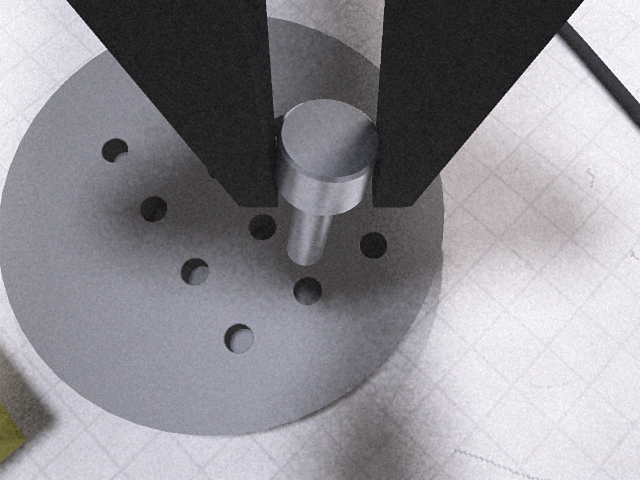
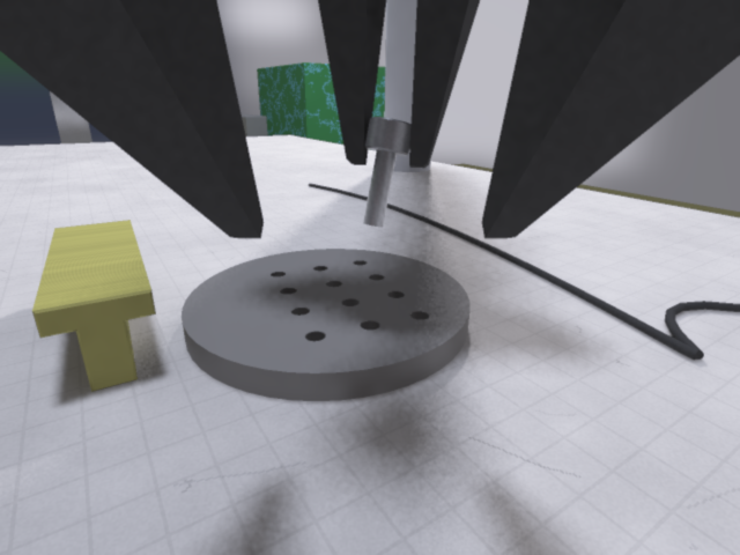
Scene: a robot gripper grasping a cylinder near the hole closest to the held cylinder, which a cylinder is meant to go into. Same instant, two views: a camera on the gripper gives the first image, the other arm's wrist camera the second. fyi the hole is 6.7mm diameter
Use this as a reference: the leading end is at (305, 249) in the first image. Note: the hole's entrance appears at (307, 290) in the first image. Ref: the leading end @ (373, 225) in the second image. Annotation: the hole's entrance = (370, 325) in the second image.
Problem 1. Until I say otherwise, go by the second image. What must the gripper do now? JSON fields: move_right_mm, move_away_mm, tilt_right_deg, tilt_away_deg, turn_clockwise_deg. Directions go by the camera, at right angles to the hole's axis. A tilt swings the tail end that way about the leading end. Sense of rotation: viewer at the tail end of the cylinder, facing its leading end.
{"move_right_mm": -0.6, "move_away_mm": -0.2, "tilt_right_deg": -10, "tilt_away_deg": -10, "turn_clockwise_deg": 0}
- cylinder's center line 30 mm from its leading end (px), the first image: (327, 147)
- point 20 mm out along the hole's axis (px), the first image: (304, 271)
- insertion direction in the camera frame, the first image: [0.00, 0.28, 0.96]
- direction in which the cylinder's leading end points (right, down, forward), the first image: [-0.13, 0.47, 0.87]
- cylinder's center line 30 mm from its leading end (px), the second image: (390, 128)
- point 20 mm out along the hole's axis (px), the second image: (370, 271)
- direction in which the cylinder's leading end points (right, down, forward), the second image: [-0.18, 0.97, 0.18]
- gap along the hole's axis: 35.9 mm
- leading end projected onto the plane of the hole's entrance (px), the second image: (371, 324)
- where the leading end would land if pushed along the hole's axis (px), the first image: (310, 289)
